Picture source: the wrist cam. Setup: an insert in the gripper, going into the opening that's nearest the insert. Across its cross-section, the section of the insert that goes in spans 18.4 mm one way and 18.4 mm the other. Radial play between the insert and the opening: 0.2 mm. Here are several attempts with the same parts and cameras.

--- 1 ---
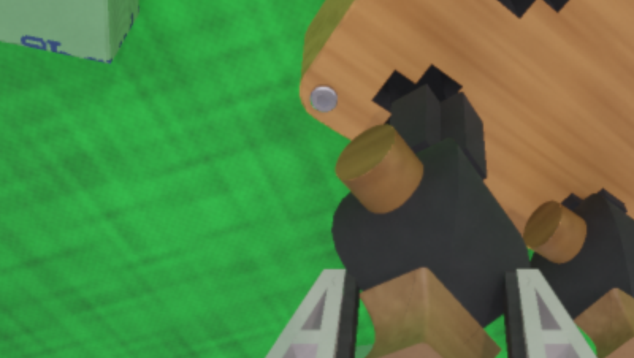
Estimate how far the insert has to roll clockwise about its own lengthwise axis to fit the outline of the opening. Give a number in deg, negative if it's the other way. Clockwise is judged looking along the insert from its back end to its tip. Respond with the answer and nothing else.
-19.7
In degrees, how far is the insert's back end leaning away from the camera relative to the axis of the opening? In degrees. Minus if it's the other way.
5.0
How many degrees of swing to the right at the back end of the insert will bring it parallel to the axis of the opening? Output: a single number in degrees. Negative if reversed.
6.3
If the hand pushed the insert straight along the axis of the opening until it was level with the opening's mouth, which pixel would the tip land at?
(430, 111)

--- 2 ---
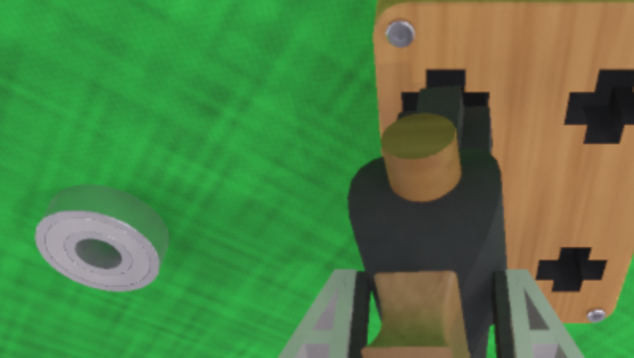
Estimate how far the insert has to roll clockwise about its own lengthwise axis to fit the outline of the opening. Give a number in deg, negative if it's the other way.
7.6
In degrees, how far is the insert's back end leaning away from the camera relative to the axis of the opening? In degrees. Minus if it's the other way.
0.0
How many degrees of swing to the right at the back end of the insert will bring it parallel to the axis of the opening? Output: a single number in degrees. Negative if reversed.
4.4
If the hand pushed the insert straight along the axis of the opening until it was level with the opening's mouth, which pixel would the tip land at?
(445, 97)

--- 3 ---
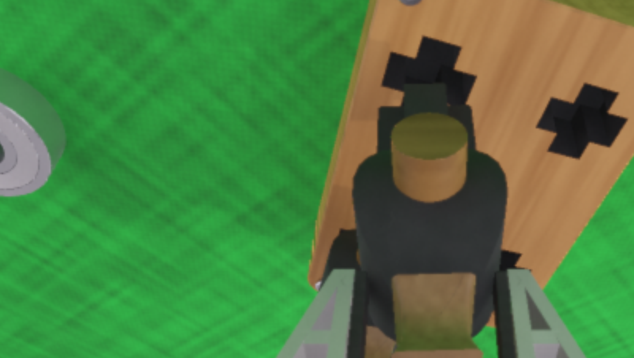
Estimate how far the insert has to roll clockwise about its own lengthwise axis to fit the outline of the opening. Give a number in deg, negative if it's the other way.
17.2
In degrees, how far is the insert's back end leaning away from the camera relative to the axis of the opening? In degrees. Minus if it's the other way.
1.1
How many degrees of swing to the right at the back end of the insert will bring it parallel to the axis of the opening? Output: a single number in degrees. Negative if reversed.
-1.9
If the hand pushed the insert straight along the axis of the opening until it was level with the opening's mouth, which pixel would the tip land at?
(425, 91)

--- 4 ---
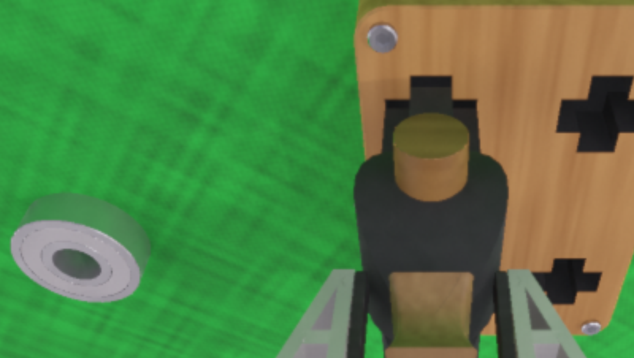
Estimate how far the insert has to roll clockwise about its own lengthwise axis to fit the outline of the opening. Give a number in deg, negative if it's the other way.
0.0
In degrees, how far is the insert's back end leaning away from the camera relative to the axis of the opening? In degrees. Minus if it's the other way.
0.0
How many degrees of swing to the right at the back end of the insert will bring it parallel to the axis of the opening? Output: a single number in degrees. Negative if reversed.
0.0
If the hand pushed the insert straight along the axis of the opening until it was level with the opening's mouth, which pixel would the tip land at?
(431, 116)

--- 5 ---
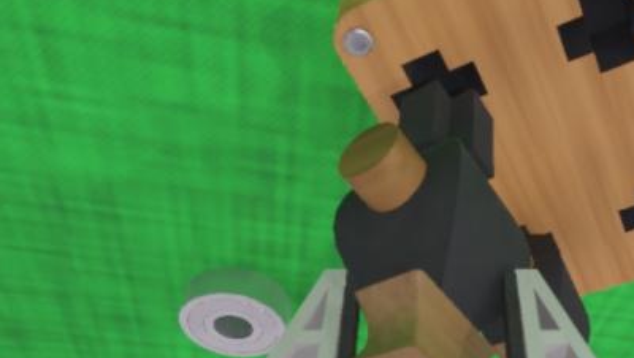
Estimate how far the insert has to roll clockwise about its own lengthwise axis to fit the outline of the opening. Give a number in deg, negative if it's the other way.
6.5
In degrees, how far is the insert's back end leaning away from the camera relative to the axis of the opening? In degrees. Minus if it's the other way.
1.3
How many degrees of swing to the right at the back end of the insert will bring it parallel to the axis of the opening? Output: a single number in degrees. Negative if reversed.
3.3
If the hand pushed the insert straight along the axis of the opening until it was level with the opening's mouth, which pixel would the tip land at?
(443, 101)

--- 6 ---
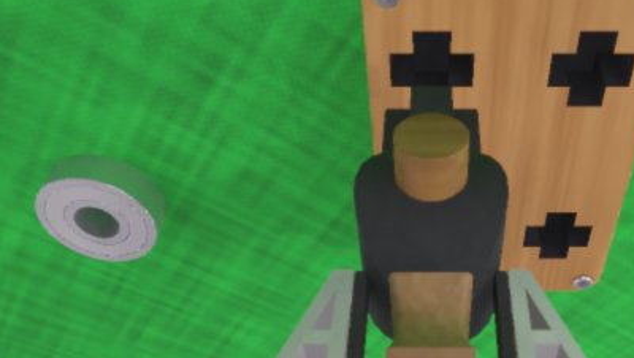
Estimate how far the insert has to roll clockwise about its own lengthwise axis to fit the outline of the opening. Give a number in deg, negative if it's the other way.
0.0
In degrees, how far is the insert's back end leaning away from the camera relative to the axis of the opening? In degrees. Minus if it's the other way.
0.1
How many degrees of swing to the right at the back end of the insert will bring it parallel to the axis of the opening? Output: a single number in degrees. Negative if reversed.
0.1
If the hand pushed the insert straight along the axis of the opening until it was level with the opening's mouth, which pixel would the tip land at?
(431, 70)

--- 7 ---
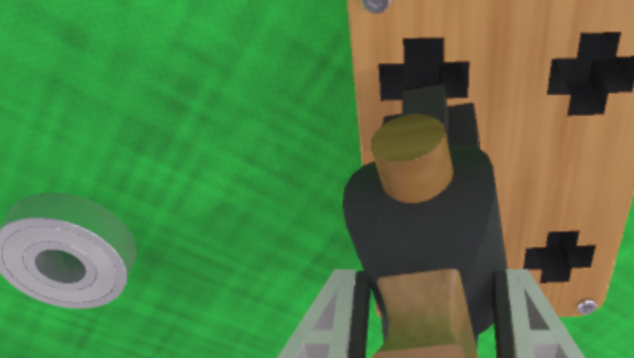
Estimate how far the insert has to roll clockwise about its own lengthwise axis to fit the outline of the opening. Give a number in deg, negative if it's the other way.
10.5
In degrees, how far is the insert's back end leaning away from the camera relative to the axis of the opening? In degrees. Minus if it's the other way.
3.8
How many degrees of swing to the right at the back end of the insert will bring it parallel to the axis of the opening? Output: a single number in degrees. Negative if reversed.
3.9
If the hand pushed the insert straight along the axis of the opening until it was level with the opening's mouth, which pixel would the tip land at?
(428, 100)

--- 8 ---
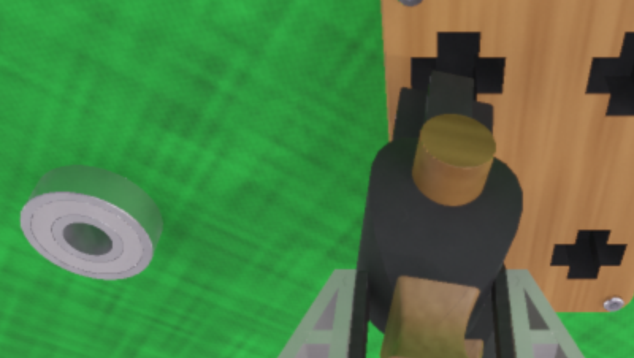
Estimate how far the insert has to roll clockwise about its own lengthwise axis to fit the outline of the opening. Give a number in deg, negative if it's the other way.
-10.5
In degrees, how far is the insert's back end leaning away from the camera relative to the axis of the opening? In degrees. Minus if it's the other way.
4.5
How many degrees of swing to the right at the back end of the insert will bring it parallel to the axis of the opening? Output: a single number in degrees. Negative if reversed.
4.0
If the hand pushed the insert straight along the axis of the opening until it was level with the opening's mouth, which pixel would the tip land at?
(443, 93)
